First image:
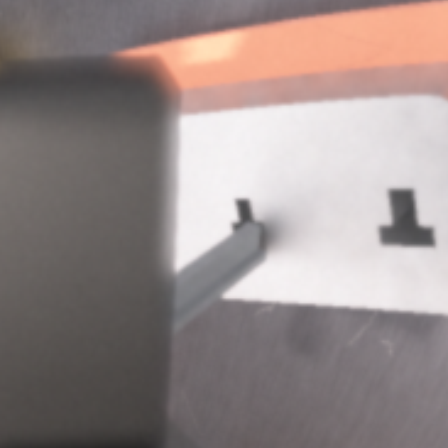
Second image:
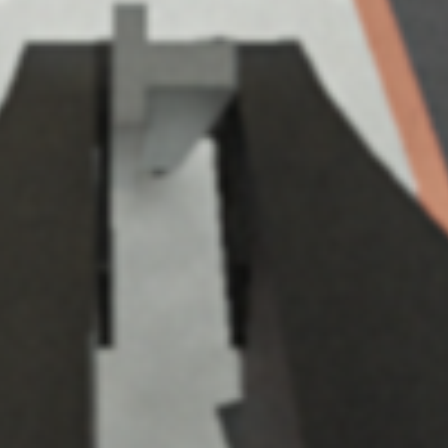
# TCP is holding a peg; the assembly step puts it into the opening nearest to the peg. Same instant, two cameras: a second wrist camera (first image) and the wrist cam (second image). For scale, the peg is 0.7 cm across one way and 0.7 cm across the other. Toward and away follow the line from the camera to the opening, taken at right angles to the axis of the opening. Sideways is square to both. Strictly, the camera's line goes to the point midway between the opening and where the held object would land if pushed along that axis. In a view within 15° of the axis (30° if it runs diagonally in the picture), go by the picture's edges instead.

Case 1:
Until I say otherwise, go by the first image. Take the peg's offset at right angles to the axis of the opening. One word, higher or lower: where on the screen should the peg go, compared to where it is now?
higher

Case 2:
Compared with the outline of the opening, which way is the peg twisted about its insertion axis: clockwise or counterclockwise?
It's twisted clockwise.

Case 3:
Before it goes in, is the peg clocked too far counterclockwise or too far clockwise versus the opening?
clockwise

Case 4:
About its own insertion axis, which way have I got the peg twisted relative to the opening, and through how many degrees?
Clockwise, through 17.6 degrees.
